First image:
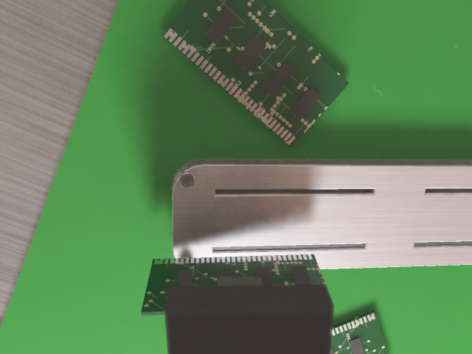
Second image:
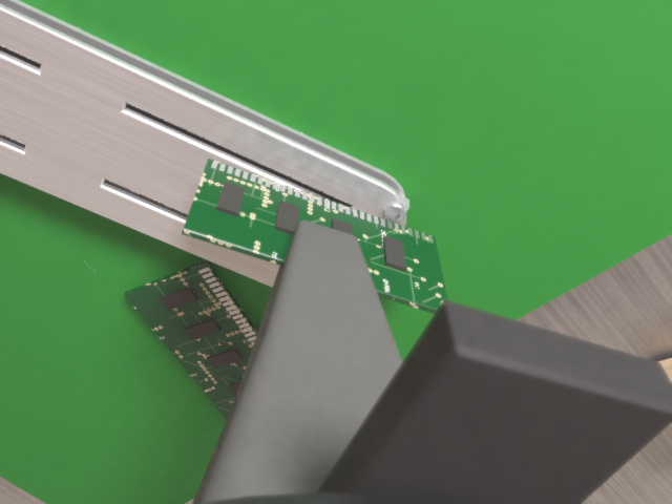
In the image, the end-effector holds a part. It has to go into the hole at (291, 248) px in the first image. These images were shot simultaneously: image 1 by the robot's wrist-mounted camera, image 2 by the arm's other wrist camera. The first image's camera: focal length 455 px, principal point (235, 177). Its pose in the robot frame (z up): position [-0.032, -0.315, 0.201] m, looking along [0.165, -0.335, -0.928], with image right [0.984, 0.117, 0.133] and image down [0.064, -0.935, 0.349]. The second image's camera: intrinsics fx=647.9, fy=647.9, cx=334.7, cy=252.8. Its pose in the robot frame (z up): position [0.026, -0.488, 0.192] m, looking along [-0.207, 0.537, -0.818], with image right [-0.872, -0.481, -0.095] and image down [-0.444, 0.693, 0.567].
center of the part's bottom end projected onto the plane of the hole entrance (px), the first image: (232, 252)

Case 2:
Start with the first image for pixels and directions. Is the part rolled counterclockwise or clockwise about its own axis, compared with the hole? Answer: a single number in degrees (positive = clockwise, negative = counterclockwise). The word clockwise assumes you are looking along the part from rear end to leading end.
-3.3

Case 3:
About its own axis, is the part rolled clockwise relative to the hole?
no
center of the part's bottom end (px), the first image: (234, 258)
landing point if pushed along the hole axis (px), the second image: (326, 193)

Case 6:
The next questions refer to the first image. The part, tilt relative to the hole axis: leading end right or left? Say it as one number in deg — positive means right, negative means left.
+5.1

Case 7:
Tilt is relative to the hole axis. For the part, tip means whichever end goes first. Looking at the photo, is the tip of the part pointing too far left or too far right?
It's pointing too far right.
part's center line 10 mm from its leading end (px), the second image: (324, 221)
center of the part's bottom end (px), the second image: (324, 200)
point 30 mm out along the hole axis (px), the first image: (312, 290)
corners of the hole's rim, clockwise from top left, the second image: (127, 104), (350, 205), (346, 211), (125, 111)
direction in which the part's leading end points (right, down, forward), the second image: [0.01, -0.58, 0.81]
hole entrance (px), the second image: (241, 160)
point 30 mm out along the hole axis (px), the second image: (212, 219)
